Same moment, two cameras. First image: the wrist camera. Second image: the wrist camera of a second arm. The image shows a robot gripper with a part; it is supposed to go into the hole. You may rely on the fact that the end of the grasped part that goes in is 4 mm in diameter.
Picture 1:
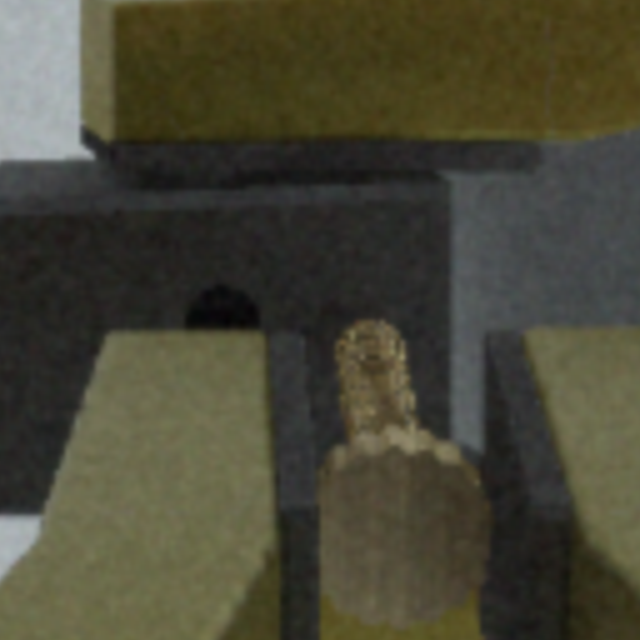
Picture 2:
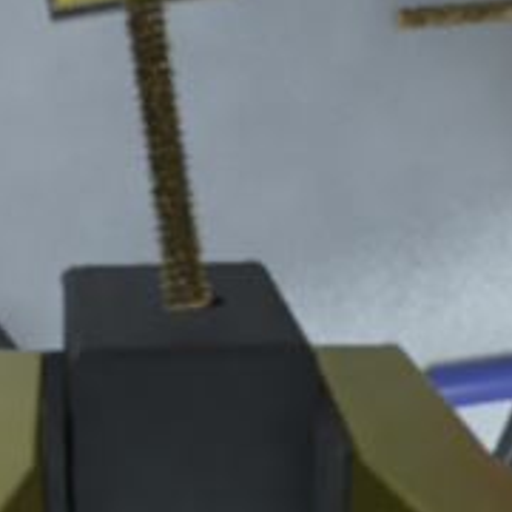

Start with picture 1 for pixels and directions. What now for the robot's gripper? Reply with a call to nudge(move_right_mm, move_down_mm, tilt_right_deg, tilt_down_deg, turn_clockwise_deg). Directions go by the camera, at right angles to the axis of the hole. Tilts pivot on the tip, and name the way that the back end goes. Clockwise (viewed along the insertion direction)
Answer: nudge(-8.4, -1.5, 9, -8, 0)
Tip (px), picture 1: (369, 350)
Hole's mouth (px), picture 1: (222, 323)
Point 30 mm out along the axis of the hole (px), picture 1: (319, 414)
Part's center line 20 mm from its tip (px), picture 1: (386, 463)
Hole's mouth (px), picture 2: (199, 301)
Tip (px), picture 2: (188, 306)
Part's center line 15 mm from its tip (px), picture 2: (160, 117)
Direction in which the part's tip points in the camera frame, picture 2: [0.16, 0.98, 0.15]
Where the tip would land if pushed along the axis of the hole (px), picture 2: (188, 328)
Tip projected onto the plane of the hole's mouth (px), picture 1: (362, 345)
